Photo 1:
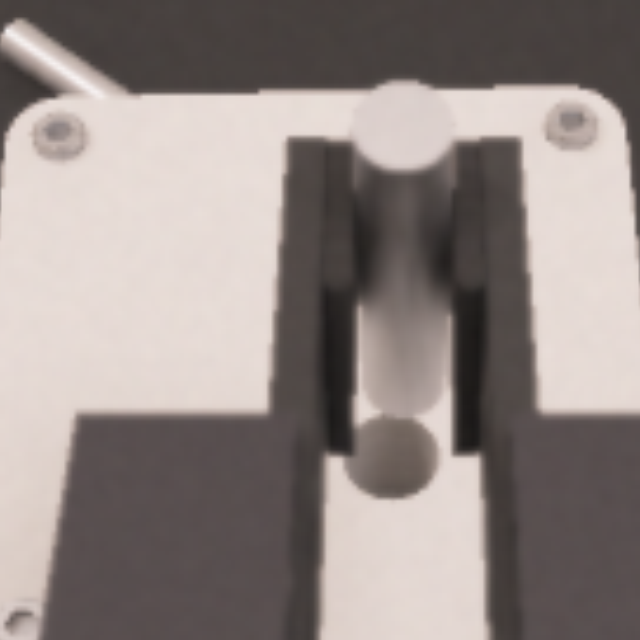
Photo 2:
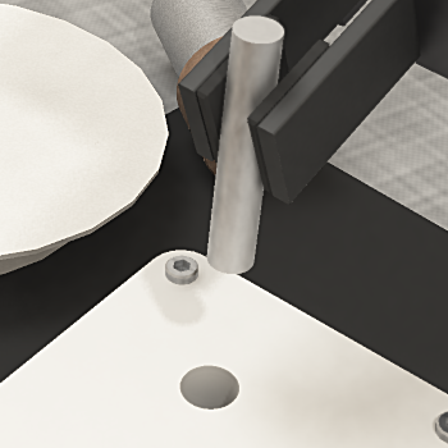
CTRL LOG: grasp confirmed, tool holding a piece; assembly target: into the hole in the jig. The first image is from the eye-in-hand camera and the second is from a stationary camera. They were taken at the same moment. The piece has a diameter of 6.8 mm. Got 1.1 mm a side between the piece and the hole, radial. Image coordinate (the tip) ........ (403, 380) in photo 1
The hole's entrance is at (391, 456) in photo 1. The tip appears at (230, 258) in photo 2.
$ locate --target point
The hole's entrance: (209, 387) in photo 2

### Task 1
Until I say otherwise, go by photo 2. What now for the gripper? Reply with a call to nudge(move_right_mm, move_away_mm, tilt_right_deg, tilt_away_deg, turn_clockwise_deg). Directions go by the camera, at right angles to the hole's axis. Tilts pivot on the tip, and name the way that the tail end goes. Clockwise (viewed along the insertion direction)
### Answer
nudge(-2.2, -4.7, -3, -4, 0)
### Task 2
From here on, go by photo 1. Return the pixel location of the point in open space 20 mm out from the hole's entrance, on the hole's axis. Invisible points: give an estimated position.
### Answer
(390, 341)
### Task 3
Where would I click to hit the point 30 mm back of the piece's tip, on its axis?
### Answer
(403, 195)
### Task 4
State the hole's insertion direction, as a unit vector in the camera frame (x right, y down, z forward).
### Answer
[0.00, 0.54, 0.84]
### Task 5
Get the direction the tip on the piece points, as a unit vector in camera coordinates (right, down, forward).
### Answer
[0.00, 0.46, 0.89]
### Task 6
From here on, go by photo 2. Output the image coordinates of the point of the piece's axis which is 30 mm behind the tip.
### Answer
(251, 86)
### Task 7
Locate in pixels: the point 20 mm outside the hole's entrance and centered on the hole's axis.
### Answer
(213, 291)
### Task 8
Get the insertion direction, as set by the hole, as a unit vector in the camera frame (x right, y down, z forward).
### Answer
[0.02, 0.77, 0.64]
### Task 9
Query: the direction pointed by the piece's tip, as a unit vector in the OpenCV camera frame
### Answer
[-0.04, 0.81, 0.59]
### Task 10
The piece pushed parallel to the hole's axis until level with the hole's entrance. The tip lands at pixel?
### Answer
(225, 365)
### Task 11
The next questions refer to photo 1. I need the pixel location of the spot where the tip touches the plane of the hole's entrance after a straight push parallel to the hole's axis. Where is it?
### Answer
(403, 505)
